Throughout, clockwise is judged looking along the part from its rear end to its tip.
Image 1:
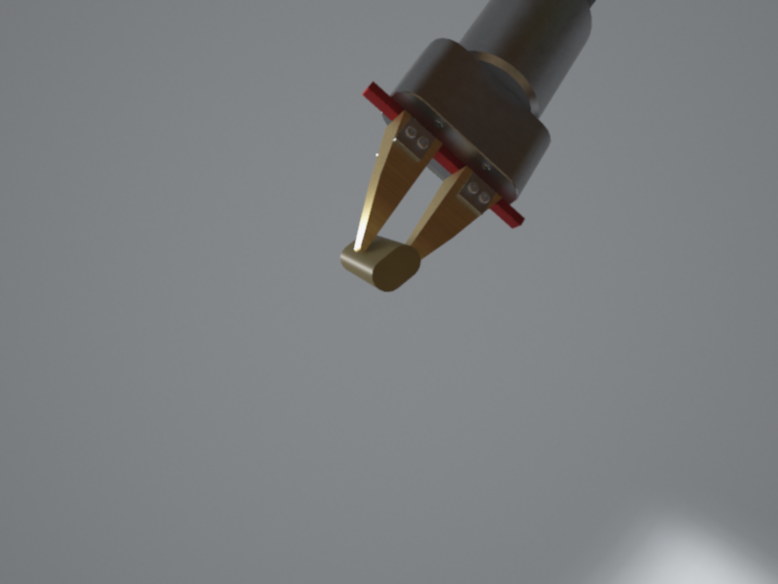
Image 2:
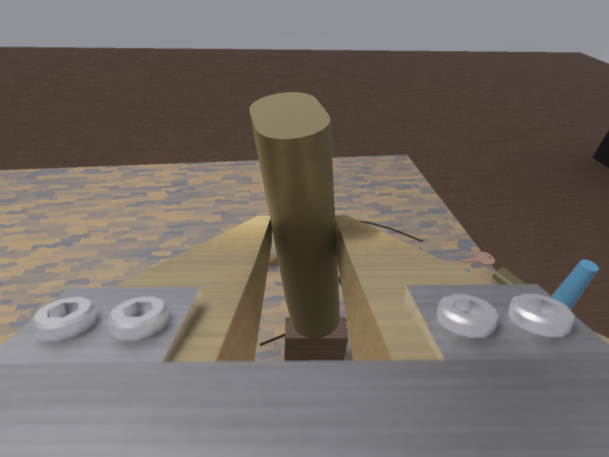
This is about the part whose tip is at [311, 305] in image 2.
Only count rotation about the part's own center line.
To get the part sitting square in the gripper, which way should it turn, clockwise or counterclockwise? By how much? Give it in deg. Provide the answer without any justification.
13 deg clockwise
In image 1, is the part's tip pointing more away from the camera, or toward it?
toward
